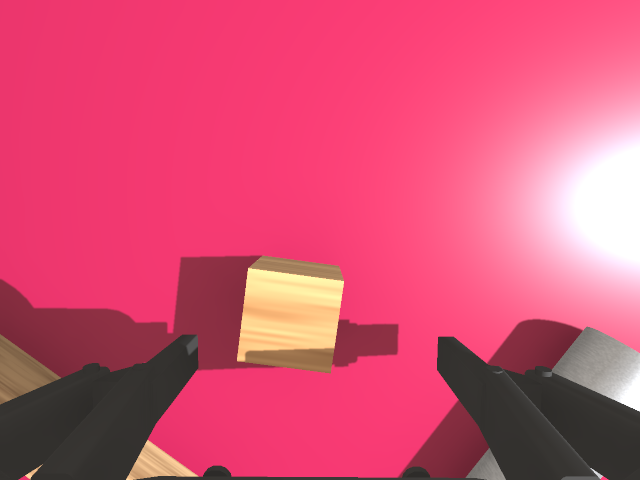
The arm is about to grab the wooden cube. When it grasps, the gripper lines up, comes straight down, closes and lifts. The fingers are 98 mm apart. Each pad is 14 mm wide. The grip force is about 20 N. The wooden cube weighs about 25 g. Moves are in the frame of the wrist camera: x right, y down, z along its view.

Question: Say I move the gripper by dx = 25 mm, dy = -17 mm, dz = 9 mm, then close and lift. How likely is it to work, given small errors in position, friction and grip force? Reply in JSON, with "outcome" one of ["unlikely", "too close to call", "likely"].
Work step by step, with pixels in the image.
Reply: Open fingertips: [263, 305] and [488, 306]
Their height above the table: 8 mm
Way in: a finger hits the wooden cube at [252, 343].
Answer: {"outcome": "unlikely"}
